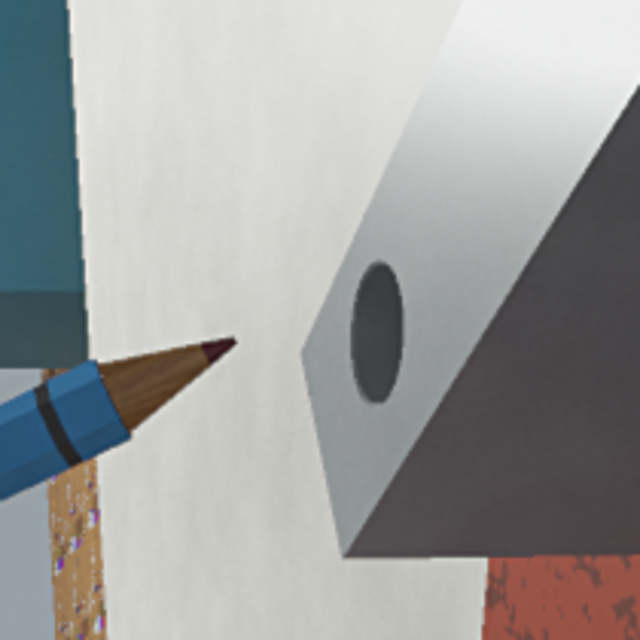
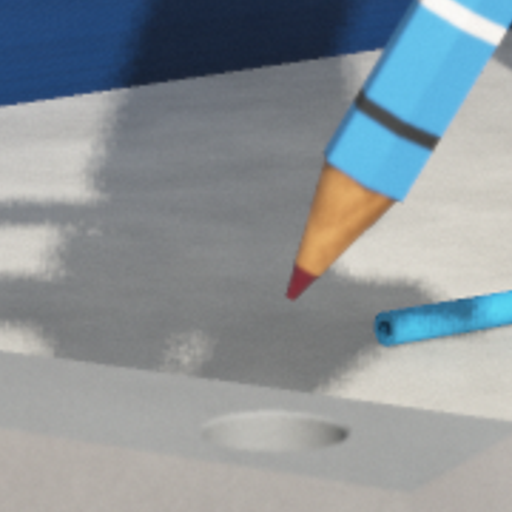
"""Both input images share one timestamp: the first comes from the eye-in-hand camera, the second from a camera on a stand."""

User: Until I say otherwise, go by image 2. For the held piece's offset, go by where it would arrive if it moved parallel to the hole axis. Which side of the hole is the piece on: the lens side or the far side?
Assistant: the lens side

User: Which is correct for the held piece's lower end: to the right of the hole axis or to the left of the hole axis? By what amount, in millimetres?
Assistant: right, 1 mm

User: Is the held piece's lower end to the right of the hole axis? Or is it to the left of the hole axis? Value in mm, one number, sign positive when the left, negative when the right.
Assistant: -1

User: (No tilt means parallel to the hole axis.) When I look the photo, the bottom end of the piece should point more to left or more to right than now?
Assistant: right
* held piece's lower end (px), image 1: [235, 340]
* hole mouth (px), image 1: [376, 334]
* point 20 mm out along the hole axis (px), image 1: [177, 335]
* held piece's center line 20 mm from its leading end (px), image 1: [56, 426]
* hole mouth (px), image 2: [273, 430]
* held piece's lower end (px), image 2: [289, 298]
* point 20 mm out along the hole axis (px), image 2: [274, 226]
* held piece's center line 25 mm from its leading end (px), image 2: [427, 69]
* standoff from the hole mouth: 14 mm
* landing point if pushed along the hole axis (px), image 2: [289, 436]
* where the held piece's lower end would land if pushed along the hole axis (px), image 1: [367, 339]

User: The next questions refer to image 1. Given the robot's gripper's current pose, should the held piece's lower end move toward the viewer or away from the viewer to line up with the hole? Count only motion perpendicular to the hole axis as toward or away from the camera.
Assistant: toward

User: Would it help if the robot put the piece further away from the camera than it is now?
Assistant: No
